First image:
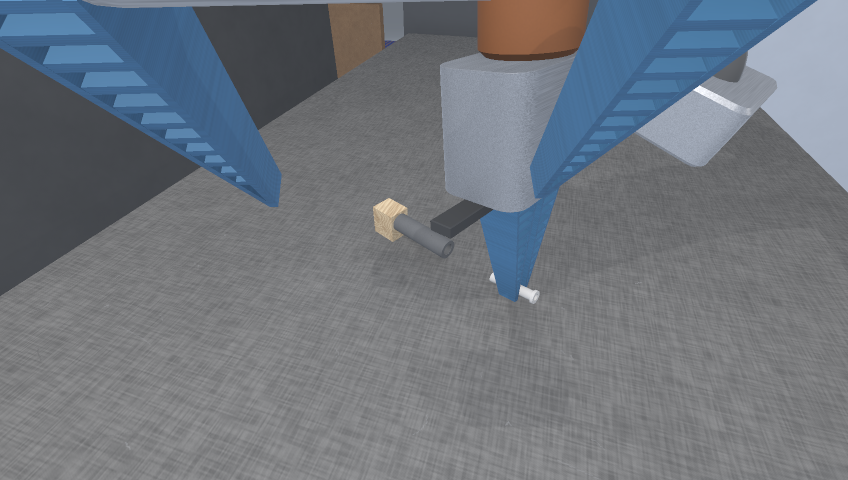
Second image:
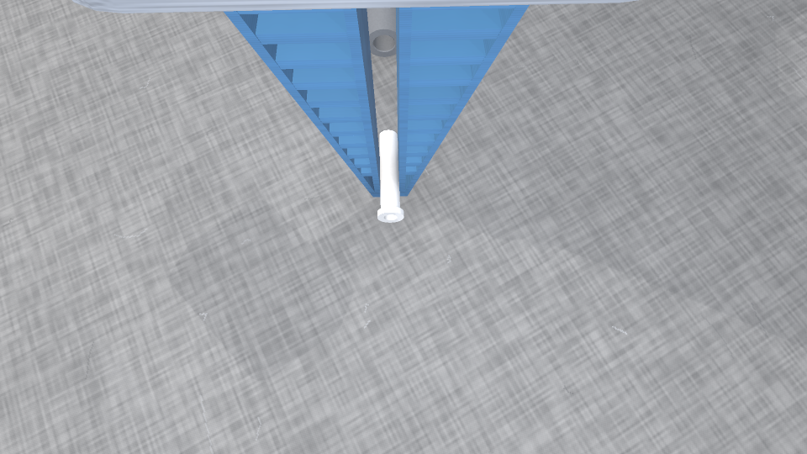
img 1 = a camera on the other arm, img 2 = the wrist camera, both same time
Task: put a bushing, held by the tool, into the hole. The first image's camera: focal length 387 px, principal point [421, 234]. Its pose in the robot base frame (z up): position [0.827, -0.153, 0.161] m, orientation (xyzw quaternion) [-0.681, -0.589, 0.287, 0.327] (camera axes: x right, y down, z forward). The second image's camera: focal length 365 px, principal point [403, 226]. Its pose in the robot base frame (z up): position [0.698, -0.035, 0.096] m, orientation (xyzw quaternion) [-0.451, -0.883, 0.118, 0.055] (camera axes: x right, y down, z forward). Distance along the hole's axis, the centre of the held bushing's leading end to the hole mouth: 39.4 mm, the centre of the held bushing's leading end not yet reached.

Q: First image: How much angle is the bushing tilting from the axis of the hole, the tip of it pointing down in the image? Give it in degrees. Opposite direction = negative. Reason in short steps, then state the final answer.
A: Tip at [492, 276]
30 mm back along its center line: [531, 295]
If it were straight, that would be at [531, 299]
The difference has a component of 3.6 px up in the image
At about 1.58 px/mm, that's 3.6 / 1.58 = 2.3 mm
Its back end leans asin(2.3 / 30) = 4° that way, so its tip points down in the image
=> 4

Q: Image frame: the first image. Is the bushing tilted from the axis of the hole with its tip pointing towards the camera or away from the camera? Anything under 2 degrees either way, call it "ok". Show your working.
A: If it were straight, the bushing would be seen about 69° from end-on
It's seen about 64° from end-on
Its back end leans 69 - 64 = 5° towards the camera, so its tip points away from the camera
=> away
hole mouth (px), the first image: [447, 249]
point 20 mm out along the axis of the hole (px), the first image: [469, 262]
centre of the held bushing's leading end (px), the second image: [388, 135]
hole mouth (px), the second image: [384, 43]
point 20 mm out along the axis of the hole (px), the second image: [385, 87]
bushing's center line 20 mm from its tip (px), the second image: [389, 183]
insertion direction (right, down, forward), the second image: [-0.05, -0.96, 0.26]
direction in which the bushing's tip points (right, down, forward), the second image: [-0.04, -0.93, 0.37]
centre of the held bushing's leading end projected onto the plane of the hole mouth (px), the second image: [384, 45]
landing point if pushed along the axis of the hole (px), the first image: [448, 250]

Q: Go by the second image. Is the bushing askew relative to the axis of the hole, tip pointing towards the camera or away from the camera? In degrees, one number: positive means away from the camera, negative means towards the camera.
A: 7

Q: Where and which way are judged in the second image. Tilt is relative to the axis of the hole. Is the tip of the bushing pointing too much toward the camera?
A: No
